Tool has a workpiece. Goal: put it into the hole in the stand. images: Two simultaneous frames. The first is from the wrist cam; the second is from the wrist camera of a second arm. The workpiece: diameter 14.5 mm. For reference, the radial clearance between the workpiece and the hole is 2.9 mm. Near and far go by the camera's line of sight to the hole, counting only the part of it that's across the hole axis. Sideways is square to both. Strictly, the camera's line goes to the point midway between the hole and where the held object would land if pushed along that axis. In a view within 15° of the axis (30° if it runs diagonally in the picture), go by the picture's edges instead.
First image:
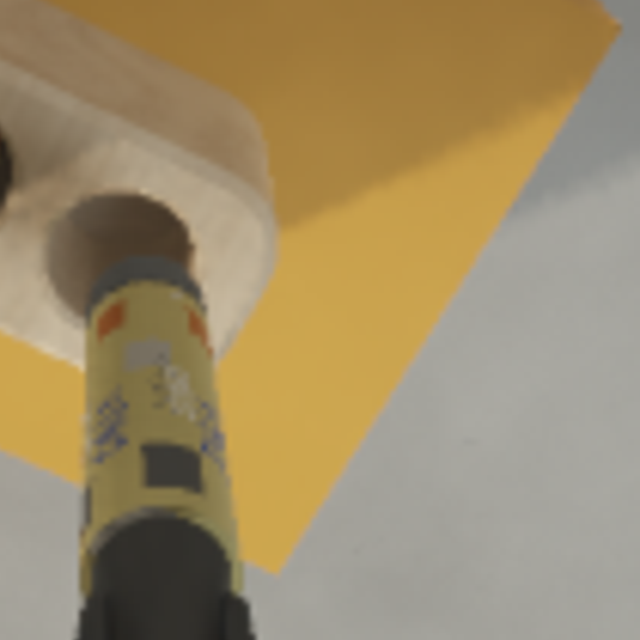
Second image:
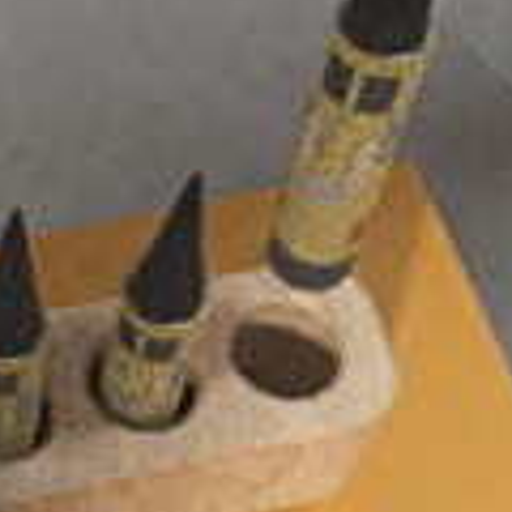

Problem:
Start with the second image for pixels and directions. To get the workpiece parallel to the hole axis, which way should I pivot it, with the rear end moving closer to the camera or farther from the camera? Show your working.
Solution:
If it were straight, the workpiece would be seen about 33° from end-on
It's seen about 36° from end-on
Its rear end leans 36 - 33 = 3° farther from the camera, so its leading end points closer to the camera
=> Closer
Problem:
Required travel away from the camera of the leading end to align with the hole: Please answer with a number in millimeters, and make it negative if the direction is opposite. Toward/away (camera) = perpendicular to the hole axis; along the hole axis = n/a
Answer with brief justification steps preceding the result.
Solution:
The second image: leading end at (307, 260), hole at (286, 347)
The first image: leading end at (146, 307), hole at (120, 264)
Let g be the gap along the axis, d the offset away from the second image's camera, and s the offset to the right in the second image
s ≈ -2.4 mm
In the second image it looks 15.4 mm out along the axis: 0.5 g + 0.87 d + 0.01 s = 15.4
In the first image it looks 5.0 mm out along the axis: 0.42 g - 0.42 d + 0.8 s = 5.0
Solving: g = 21.7 mm, d = 5.2 mm
=> -5.2
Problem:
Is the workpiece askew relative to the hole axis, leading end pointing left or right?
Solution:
Right
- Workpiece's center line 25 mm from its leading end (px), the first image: (151, 398)
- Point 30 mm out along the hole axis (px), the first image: (113, 371)
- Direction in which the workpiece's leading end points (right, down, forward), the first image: [-0.03, -0.25, 0.97]
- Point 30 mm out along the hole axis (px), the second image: (321, 264)
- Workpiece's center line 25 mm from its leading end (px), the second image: (336, 173)
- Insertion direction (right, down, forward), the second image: [0.00, 0.51, 0.86]
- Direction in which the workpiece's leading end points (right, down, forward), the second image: [0.01, 0.56, 0.83]
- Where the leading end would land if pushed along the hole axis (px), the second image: (283, 320)
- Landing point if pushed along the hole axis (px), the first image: (148, 235)
